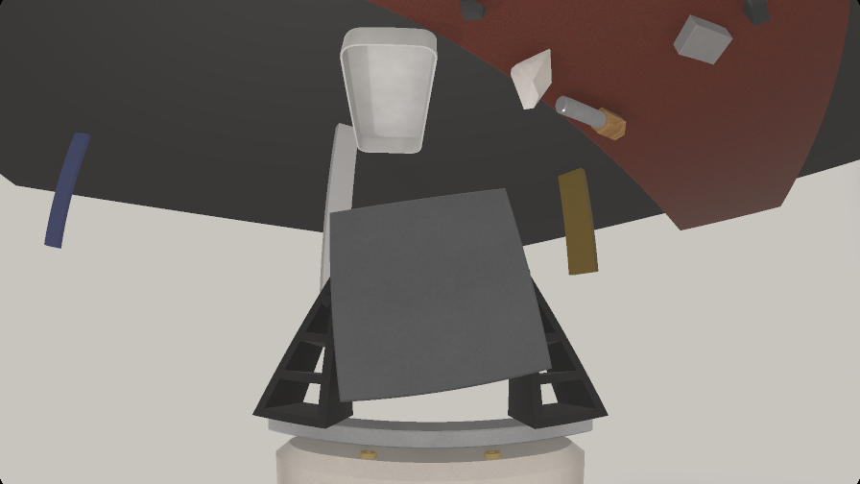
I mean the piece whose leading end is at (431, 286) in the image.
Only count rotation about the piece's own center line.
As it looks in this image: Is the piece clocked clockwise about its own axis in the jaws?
no
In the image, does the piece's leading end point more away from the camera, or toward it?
toward
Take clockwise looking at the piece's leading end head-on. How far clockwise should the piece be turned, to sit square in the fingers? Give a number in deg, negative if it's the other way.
8.6
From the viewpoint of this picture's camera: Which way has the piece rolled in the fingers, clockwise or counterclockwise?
counterclockwise
